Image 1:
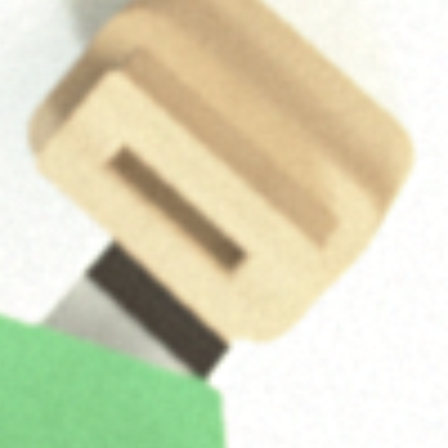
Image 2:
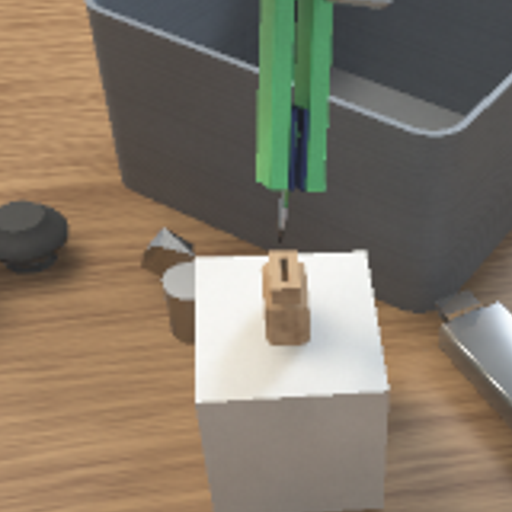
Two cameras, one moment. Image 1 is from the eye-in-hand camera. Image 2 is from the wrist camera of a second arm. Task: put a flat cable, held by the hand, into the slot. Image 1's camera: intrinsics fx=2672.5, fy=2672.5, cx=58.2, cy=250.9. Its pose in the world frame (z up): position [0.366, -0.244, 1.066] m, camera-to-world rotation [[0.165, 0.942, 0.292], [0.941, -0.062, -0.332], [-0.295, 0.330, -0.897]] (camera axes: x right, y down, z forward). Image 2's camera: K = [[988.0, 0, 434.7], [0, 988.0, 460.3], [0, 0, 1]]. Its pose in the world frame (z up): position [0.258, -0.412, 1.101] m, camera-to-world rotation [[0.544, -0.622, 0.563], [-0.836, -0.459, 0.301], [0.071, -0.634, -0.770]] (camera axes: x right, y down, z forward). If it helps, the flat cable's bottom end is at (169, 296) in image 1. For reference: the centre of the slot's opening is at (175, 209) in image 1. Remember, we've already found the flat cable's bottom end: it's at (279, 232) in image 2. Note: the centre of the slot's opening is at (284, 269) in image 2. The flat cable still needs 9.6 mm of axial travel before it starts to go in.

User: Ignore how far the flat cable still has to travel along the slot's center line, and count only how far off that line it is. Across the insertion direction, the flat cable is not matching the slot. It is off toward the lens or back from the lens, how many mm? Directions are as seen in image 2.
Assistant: Back from the lens, 2.4 mm.
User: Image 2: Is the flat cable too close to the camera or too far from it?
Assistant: Too far
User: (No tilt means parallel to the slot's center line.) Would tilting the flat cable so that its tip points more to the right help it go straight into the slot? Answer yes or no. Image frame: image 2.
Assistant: yes
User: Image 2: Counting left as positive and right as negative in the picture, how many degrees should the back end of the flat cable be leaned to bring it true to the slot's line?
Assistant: 10°
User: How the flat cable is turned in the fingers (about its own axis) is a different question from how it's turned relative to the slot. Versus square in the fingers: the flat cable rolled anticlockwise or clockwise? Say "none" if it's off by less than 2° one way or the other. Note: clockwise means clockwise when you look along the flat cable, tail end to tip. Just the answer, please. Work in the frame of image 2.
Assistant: clockwise
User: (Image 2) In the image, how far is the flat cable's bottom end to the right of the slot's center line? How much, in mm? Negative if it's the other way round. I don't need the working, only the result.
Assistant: -0.6
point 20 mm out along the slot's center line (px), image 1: (62, 349)
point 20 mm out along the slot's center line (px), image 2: (280, 202)
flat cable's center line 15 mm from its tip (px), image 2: (287, 180)
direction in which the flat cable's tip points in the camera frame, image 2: [-0.25, 0.63, 0.73]
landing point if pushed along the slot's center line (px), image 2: (281, 263)
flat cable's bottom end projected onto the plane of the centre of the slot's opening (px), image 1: (216, 233)
